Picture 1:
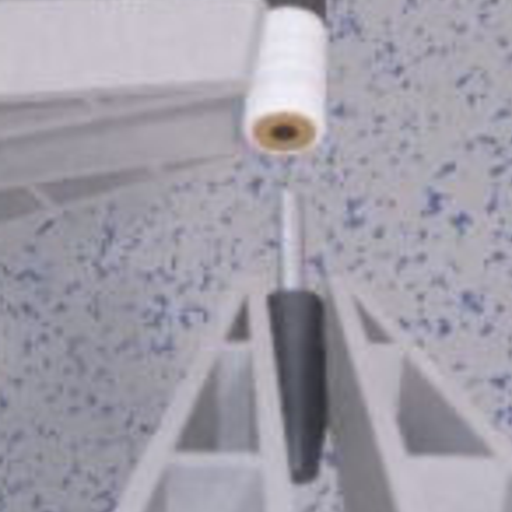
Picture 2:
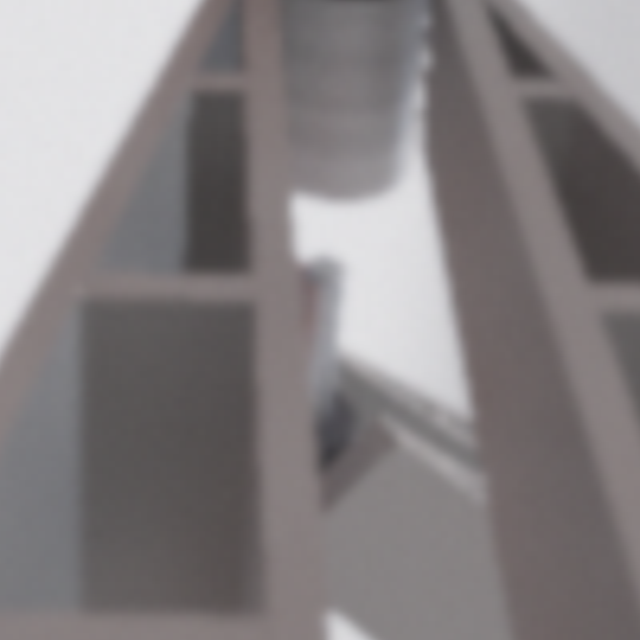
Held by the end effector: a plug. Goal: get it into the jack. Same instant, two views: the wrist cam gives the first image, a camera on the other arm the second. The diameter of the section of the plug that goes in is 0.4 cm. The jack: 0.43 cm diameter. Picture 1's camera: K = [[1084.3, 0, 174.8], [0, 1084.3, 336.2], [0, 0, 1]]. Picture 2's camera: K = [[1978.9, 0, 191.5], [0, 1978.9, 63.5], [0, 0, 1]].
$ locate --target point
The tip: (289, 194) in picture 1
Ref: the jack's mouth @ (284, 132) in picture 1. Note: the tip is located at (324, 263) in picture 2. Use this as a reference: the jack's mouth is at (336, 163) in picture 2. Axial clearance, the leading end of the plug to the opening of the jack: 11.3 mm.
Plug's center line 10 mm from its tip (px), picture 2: (315, 350)
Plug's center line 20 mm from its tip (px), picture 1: (292, 316)
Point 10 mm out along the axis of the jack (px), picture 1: (282, 188)

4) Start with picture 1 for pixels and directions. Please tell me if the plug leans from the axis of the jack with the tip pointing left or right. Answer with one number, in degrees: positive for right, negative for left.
-3

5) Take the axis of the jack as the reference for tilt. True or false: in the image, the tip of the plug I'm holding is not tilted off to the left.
False
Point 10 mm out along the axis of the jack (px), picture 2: (329, 260)
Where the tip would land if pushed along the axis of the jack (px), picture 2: (332, 155)
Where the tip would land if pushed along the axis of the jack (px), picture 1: (291, 131)
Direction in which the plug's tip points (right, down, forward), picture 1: [0.03, -0.90, 0.43]
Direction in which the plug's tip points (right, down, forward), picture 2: [0.04, -0.82, -0.57]
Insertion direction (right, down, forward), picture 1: [0.07, -0.90, 0.43]
